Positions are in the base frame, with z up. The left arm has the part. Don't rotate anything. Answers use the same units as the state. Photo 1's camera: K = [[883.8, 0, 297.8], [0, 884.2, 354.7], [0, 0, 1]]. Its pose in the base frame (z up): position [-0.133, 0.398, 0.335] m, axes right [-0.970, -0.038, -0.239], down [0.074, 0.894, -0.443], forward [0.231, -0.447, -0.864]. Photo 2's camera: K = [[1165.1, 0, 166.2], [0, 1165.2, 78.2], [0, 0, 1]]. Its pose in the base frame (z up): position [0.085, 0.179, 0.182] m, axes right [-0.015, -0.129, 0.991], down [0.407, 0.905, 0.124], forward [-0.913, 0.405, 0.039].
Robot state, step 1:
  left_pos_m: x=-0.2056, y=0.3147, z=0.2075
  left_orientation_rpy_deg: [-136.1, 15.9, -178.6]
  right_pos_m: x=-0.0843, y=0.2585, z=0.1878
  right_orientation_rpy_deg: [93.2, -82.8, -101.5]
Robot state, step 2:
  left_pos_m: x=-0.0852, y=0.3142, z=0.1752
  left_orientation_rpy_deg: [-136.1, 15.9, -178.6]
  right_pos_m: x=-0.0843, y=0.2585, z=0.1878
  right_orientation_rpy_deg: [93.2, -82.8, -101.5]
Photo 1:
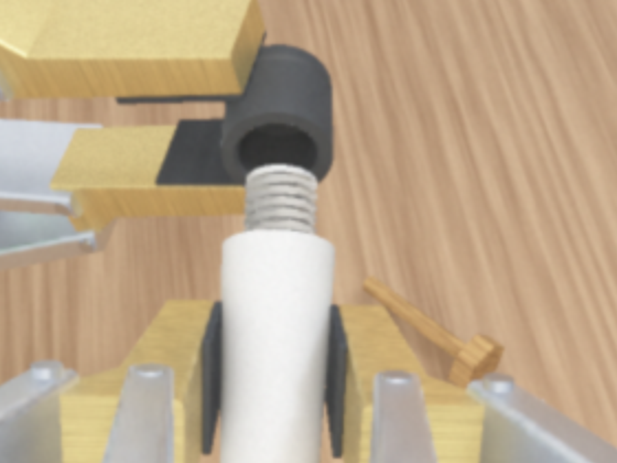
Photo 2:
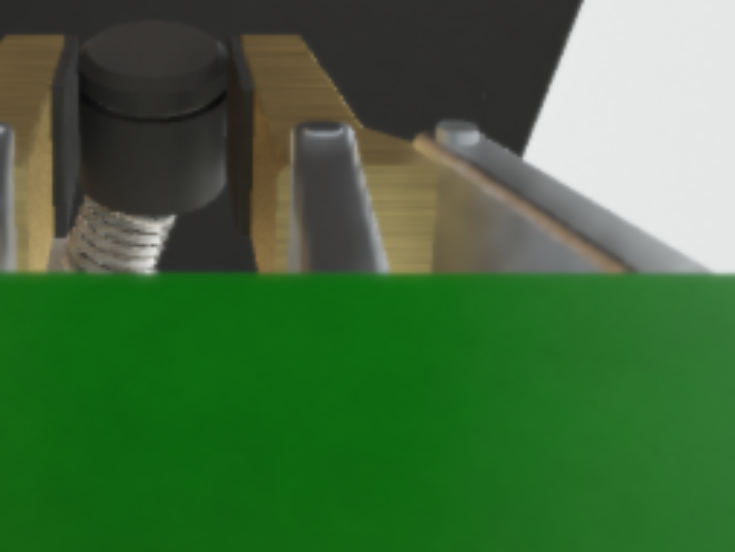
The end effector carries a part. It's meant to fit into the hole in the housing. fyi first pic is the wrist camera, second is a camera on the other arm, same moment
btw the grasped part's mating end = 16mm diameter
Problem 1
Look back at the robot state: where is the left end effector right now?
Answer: x=-0.0852, y=0.3142, z=0.1752
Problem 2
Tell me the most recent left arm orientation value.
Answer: [-136.1, 15.9, -178.6]
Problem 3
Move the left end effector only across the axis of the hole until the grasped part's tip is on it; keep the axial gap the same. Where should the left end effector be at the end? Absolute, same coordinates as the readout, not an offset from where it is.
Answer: x=-0.0849, y=0.3139, z=0.1782
